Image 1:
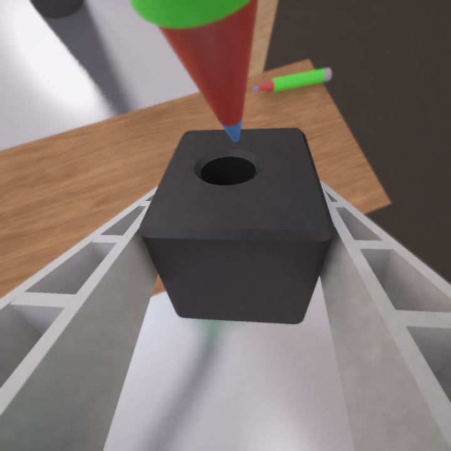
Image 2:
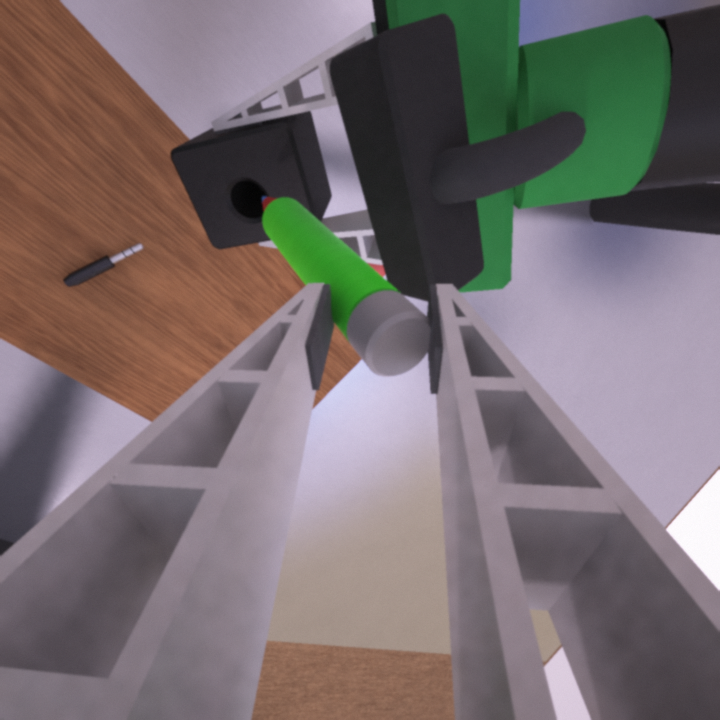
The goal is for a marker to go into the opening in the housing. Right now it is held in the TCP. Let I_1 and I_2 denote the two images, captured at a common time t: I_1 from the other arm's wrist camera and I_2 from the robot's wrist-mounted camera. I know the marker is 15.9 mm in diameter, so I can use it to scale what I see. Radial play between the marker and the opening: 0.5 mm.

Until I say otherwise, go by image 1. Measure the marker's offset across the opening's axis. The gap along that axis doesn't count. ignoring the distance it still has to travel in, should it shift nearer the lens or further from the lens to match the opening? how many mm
further from the lens, 13.9 mm
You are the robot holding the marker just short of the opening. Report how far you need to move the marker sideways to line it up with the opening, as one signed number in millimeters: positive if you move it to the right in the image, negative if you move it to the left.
-2.4 mm
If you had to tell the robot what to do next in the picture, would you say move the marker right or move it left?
I'd say move it left.
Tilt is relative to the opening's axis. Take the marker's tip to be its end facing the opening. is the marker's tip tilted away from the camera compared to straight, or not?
yes
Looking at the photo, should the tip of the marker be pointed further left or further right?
It should be pointed further left.
